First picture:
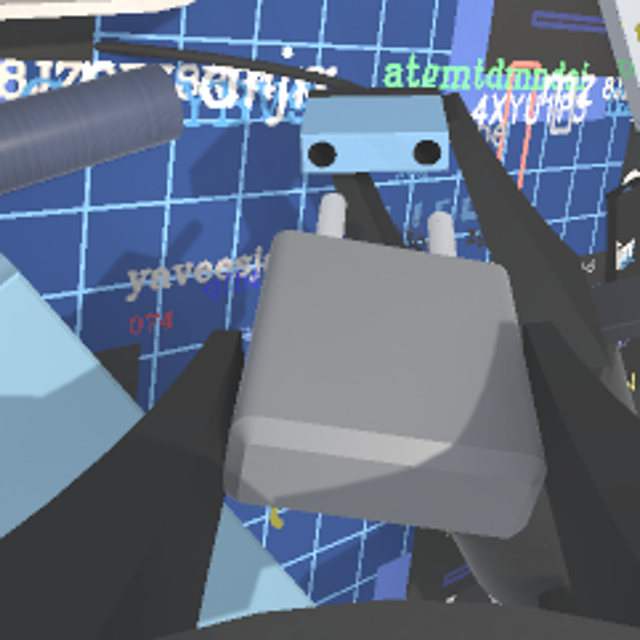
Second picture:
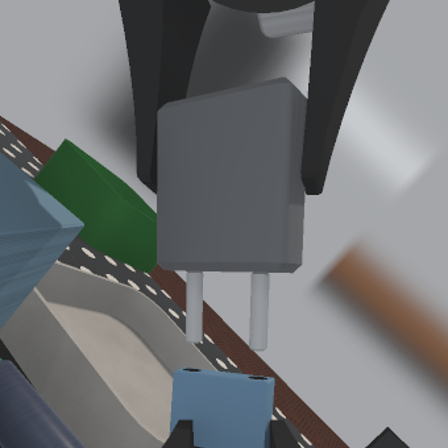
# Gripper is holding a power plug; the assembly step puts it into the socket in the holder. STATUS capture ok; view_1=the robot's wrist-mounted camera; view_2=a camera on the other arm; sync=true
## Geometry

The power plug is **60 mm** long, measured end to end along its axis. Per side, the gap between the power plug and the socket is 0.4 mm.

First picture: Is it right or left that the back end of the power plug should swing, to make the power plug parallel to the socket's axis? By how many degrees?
1.3 degrees right
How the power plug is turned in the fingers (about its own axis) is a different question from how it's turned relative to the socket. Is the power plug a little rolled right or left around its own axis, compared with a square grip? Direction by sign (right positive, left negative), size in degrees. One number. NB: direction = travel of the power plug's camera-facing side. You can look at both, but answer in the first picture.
11.8
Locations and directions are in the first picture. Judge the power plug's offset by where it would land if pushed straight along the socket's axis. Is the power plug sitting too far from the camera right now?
Yes
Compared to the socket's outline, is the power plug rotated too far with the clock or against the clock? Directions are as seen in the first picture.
with
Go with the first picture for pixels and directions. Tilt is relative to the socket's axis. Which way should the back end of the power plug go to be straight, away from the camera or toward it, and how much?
Toward the camera, 4.2 degrees.
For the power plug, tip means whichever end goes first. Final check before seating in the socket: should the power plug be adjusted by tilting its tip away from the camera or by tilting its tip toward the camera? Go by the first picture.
It should be adjusted by tilting its tip 4.2° away from the camera.
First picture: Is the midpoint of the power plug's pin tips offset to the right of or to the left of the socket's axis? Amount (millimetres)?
2 mm right
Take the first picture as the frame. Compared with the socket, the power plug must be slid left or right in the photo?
Left
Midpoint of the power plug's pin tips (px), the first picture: [387, 211]
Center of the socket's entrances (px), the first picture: [374, 153]
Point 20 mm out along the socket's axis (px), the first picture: [375, 204]
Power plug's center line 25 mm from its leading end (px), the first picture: [386, 299]
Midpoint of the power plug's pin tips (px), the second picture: [224, 345]
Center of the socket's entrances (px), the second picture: [224, 373]
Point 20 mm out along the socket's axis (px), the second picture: [229, 300]
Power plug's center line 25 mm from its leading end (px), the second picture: [226, 246]
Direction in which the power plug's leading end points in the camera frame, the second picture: [-0.03, 0.99, 0.10]
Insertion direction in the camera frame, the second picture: [-0.07, 1.00, 0.04]
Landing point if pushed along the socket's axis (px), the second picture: [222, 378]
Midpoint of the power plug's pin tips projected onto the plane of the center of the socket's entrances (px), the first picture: [386, 190]
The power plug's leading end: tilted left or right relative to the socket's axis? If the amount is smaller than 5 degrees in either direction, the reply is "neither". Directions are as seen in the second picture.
neither
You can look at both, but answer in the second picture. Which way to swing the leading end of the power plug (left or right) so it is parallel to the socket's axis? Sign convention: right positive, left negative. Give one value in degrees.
-2.5
